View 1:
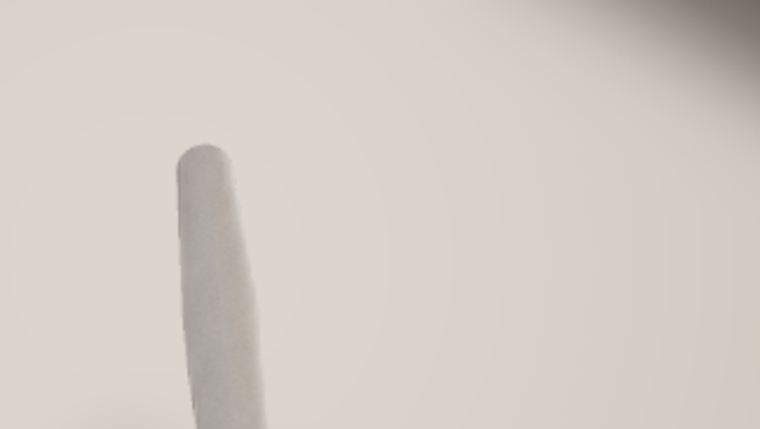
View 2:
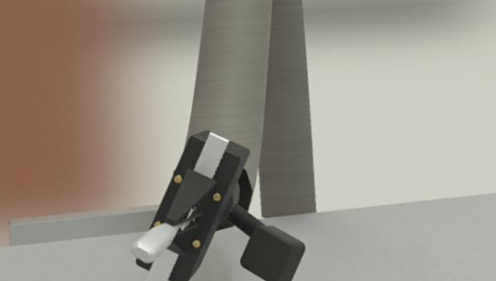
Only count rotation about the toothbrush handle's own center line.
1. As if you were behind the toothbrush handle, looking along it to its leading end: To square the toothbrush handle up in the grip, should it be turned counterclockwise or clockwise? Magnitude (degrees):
5° clockwise
